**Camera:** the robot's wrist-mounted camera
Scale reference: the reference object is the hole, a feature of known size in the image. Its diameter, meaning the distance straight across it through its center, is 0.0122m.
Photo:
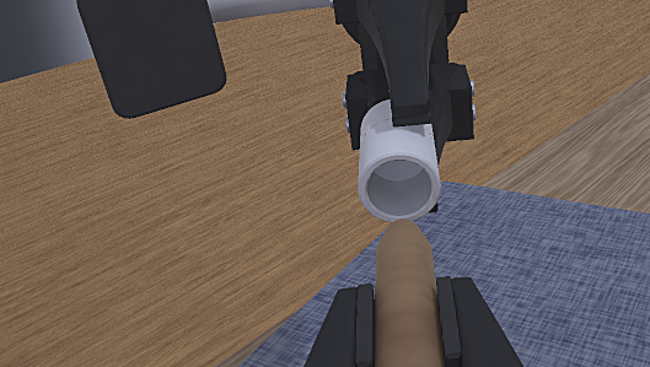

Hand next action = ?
Move the held cylinder 7 mm closer to the camera. Then slide it straight in.
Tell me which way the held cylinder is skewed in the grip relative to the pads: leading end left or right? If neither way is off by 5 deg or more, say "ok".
ok
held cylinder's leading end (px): (402, 233)
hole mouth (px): (399, 189)
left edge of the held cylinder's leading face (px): (385, 234)
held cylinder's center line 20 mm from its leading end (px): (406, 307)
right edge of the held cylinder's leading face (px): (419, 232)
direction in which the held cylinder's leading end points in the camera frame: [-0.04, -0.38, 0.93]
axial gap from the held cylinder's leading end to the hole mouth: 5 mm
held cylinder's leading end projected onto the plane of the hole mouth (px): (401, 219)
